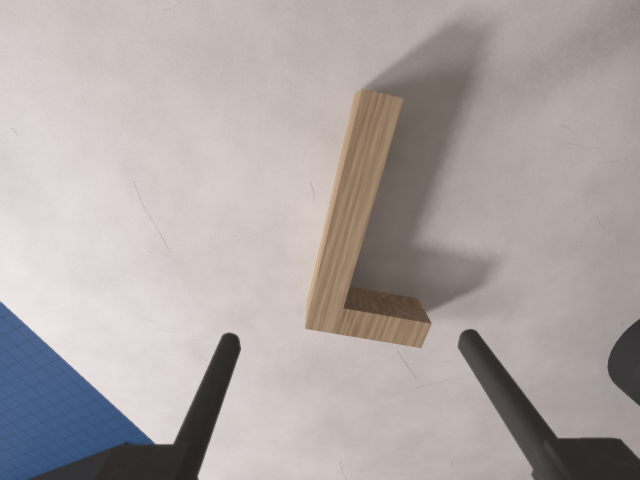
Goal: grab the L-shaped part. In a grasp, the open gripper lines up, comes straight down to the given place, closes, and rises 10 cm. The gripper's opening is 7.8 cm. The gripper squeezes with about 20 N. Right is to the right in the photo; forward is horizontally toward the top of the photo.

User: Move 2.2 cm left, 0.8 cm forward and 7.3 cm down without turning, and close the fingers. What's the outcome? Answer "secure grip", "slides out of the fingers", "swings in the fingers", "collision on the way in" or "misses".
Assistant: secure grip

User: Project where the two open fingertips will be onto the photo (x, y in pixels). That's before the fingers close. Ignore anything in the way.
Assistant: (233, 242) and (367, 240)

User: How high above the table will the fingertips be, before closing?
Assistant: 0.2 cm
